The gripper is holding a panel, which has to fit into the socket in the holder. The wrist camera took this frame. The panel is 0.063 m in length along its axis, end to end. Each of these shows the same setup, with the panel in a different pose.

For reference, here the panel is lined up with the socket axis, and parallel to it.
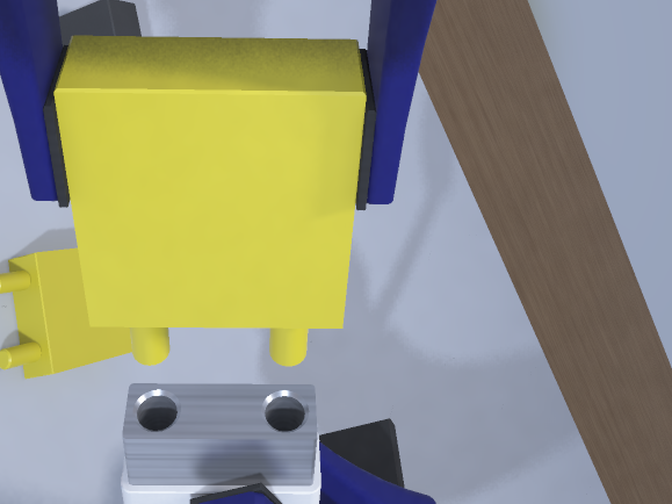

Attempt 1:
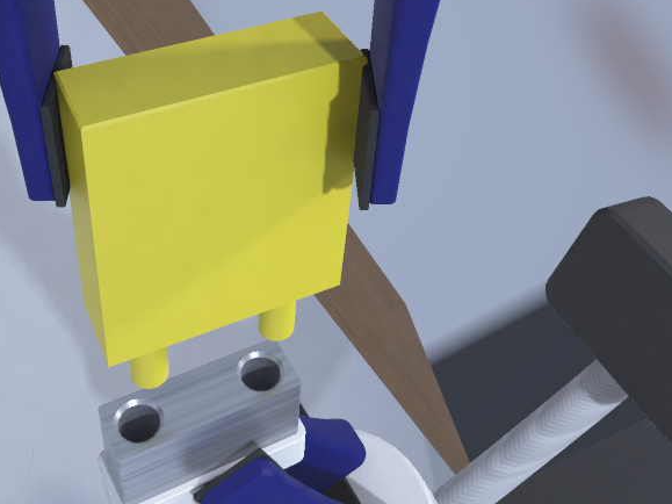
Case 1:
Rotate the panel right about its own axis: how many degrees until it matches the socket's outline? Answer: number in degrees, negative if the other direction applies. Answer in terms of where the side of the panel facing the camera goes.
+1
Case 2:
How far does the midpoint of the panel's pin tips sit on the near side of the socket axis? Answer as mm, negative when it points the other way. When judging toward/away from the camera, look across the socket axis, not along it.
-1.1
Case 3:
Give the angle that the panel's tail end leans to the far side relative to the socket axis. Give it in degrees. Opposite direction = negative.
-1
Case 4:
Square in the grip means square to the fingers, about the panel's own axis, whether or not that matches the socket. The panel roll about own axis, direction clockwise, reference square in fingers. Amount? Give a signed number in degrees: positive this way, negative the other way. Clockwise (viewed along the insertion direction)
-25
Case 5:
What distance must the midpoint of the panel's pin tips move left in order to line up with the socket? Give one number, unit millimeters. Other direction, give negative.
+2.7
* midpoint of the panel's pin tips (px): (214, 350)

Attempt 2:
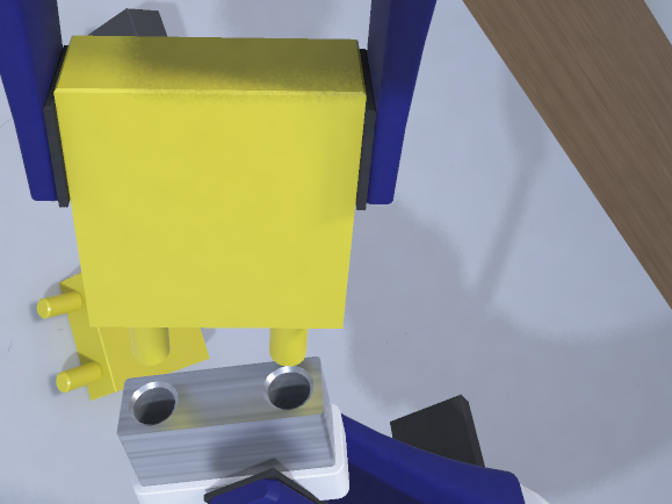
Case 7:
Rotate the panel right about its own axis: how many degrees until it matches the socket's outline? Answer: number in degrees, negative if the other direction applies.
0
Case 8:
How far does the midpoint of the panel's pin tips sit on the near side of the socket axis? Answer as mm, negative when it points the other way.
-5.2
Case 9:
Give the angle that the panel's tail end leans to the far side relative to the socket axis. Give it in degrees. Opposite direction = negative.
-4
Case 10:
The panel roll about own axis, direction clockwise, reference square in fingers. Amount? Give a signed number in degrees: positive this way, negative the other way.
0
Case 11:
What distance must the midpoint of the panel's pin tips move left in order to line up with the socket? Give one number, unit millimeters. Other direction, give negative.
+2.3
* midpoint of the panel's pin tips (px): (219, 352)

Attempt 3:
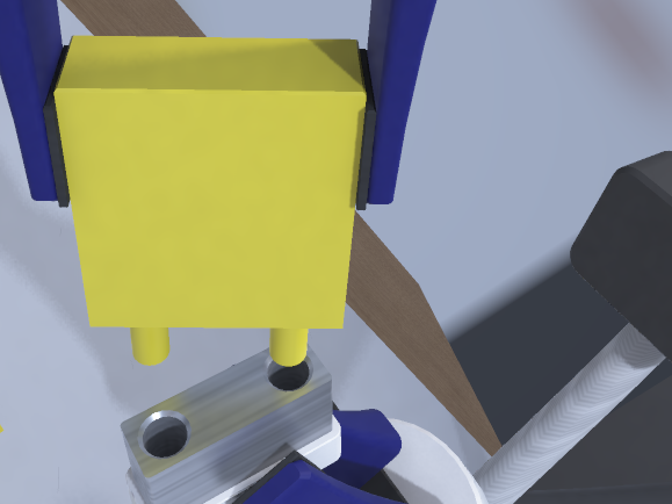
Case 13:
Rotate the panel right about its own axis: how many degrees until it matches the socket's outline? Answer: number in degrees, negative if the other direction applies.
+29
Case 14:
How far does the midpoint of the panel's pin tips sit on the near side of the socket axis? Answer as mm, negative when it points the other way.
-7.5
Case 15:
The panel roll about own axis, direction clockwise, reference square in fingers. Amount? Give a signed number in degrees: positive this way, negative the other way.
0
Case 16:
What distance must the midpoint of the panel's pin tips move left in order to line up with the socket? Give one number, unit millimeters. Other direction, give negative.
-0.3
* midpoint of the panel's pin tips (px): (219, 352)

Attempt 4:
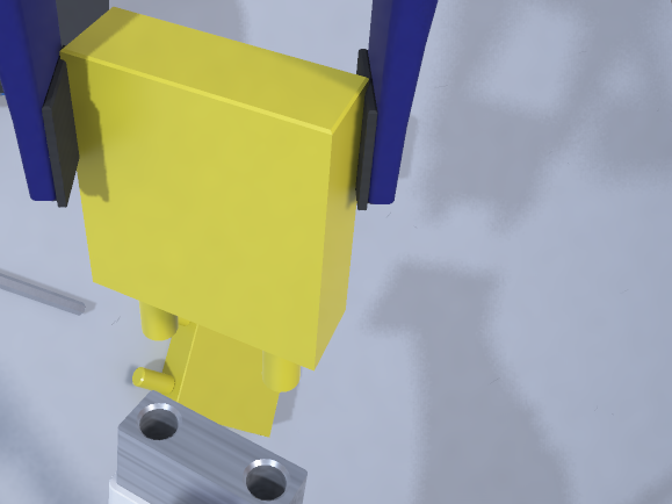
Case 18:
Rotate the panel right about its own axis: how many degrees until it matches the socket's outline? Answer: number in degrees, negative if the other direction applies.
-4
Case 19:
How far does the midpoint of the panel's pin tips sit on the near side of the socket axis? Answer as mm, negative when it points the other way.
-0.1
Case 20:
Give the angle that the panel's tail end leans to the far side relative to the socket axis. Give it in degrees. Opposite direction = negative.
-8
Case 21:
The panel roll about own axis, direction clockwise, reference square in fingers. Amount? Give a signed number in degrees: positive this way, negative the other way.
+26
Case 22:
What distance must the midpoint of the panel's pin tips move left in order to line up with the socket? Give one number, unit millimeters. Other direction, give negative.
-0.2
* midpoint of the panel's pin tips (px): (219, 352)

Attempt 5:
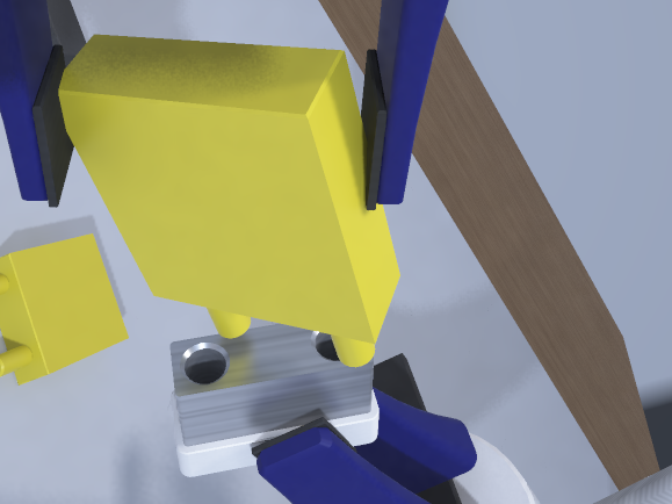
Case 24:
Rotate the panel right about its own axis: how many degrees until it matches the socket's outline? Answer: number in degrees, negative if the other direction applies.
+34
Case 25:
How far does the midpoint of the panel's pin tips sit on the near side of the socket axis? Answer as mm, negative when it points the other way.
+0.9
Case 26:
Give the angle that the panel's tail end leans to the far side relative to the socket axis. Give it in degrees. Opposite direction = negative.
-2
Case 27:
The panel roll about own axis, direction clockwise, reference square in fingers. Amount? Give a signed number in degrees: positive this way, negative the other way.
+24
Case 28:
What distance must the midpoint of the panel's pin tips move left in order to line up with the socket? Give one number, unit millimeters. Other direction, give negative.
+4.3
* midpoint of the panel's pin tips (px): (293, 338)

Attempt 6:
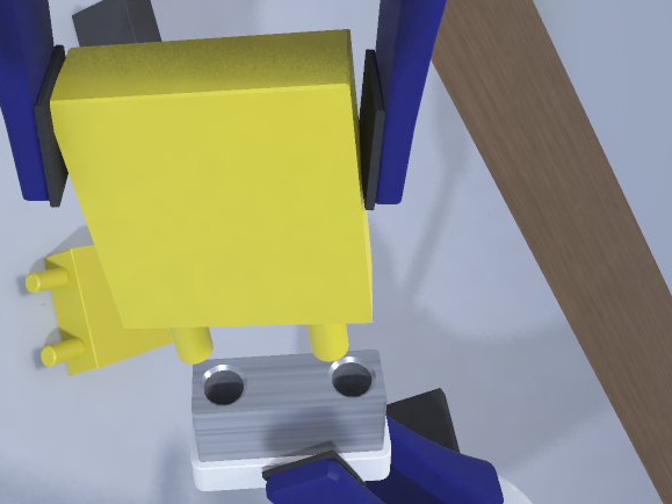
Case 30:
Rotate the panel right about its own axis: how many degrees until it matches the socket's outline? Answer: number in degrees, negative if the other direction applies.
+7
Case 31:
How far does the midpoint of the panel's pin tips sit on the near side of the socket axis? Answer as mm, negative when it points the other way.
+2.3
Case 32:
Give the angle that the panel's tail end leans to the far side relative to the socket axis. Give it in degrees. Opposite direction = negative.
0
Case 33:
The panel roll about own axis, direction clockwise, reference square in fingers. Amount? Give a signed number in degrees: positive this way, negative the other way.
+4
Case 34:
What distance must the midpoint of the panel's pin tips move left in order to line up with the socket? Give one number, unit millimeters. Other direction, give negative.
-4.4
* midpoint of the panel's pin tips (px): (262, 349)

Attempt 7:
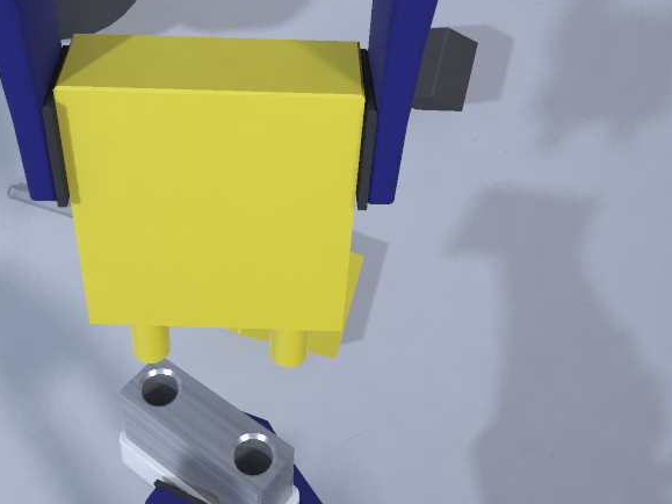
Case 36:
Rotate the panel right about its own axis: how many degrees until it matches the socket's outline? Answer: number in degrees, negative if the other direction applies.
-36
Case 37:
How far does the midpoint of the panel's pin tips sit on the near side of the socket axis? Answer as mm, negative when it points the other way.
+3.5
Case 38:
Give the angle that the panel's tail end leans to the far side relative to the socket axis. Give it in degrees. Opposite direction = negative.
0
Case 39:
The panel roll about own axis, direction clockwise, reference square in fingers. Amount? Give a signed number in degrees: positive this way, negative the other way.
+2
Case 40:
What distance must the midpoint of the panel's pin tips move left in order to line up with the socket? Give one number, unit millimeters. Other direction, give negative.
+3.3
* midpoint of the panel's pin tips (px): (220, 351)
